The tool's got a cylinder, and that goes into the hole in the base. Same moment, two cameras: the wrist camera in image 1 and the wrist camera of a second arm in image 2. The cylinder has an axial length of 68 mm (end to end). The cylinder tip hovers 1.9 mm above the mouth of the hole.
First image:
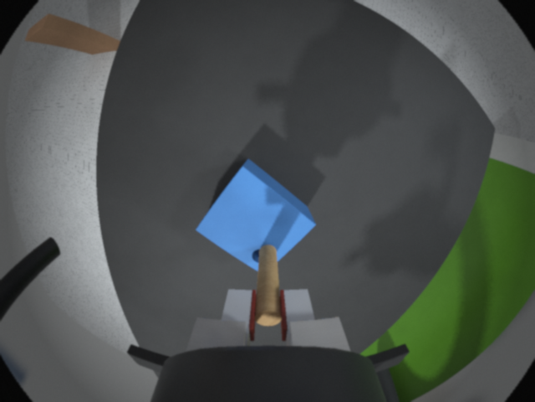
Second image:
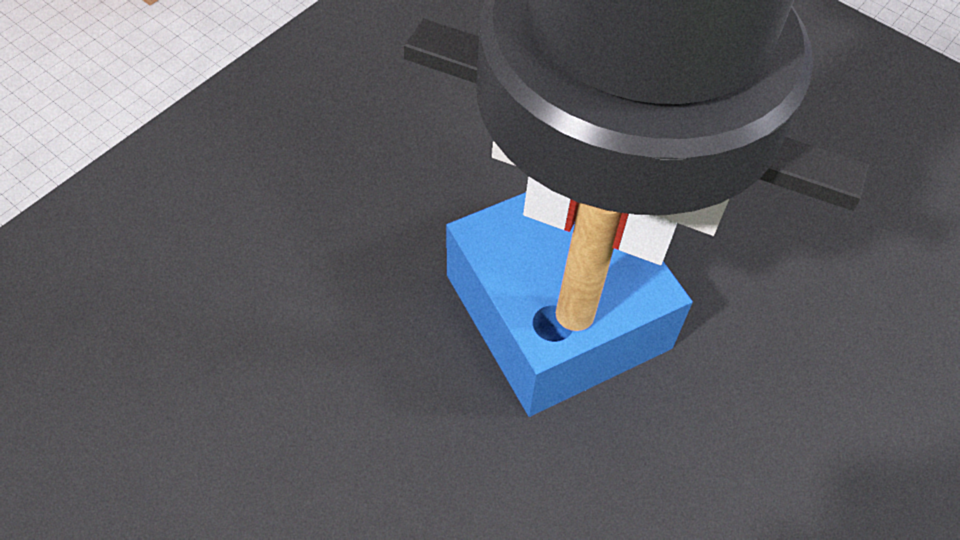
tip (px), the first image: [267, 252]
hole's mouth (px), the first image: [260, 256]
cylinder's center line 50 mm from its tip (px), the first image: [268, 295]
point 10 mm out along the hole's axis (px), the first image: [260, 263]
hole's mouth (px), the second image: [553, 323]
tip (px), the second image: [575, 314]
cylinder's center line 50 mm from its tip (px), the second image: [595, 231]
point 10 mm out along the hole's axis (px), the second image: [555, 309]
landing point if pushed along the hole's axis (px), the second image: [574, 316]
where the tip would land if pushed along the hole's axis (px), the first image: [267, 250]
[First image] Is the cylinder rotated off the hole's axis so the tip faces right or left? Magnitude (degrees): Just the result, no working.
0°
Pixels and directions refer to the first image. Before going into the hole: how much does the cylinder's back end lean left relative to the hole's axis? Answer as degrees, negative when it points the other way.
0
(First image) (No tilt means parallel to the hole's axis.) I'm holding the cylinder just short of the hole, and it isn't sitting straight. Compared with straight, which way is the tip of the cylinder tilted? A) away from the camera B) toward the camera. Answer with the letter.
A
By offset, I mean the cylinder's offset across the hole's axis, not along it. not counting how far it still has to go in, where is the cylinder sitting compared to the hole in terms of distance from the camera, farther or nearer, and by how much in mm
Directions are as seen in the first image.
nearer, 6.1 mm
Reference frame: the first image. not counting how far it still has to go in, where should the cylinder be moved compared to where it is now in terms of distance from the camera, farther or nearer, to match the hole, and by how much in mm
farther, 6.1 mm
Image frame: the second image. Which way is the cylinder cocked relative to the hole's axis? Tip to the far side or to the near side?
near side
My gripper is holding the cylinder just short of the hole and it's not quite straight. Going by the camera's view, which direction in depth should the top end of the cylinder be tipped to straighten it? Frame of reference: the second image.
Toward the camera
